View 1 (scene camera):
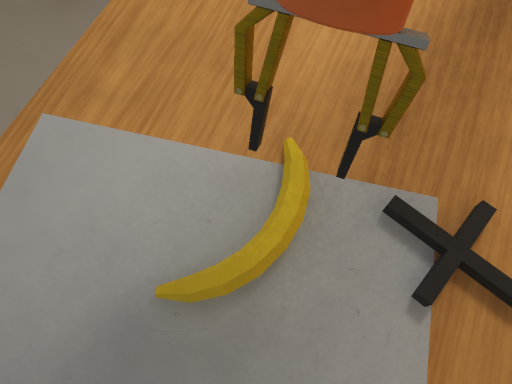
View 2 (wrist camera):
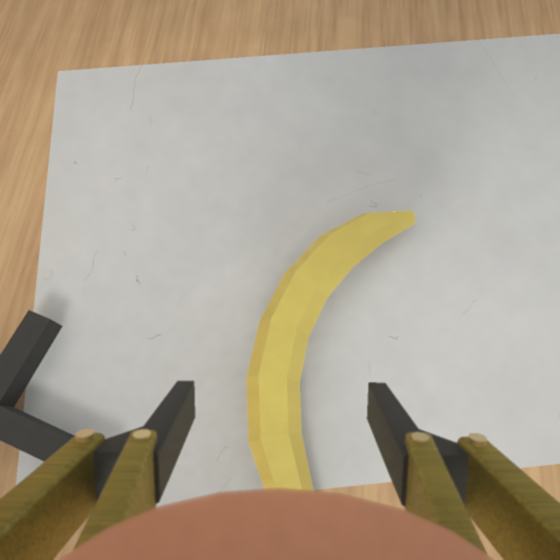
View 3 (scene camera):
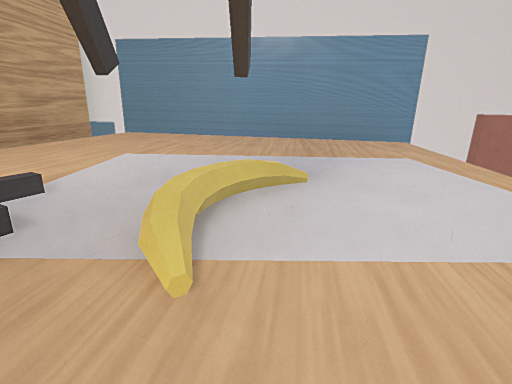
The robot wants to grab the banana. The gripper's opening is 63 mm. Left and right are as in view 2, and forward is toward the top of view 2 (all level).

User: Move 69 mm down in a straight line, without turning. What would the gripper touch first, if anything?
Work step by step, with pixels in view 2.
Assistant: Path of the gripper's tip: [281, 400] to [281, 413]
Height above the table: 85 mm to 16 mm
Nothing is in the way.
Answer: Nothing
